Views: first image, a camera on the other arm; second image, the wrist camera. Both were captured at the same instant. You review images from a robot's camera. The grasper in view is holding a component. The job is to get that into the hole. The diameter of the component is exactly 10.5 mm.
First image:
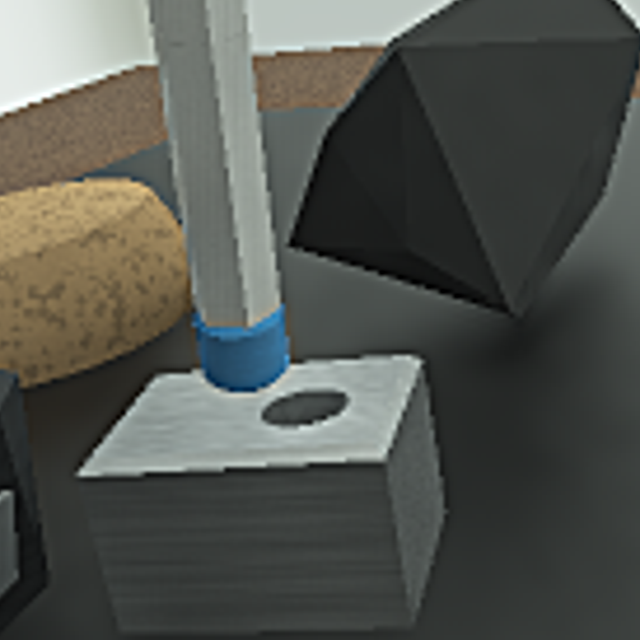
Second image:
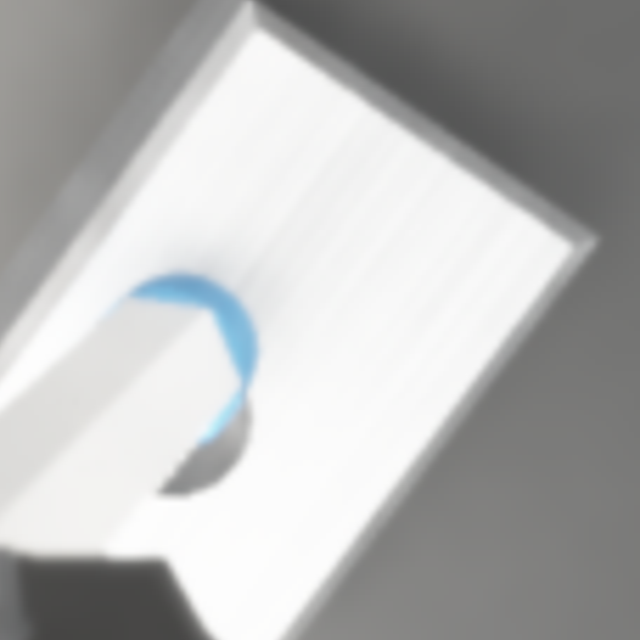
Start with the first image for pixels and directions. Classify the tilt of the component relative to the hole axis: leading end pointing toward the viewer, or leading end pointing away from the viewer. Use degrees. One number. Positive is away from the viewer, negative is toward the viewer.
14

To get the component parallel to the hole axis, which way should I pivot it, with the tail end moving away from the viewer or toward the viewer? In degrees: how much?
14° away

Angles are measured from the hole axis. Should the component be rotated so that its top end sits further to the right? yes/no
no

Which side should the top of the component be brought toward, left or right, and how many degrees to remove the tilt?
Left, 4°

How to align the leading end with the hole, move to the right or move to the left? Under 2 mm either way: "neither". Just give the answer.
right

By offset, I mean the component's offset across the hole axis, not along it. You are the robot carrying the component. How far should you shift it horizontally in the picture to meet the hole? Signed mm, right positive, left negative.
+6.2 mm

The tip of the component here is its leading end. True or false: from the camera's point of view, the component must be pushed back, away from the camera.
True

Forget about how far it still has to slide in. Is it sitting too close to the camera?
Yes
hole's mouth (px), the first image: [305, 407]
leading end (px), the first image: [246, 372]
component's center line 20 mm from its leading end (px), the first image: [226, 227]
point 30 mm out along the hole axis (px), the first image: [259, 173]
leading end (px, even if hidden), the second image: [182, 348]
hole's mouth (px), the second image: [173, 422]
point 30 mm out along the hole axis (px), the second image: [217, 522]
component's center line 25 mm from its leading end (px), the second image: [114, 418]
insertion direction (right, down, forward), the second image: [0.09, -0.18, 0.98]
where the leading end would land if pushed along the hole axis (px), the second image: [173, 330]
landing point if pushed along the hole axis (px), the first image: [257, 423]
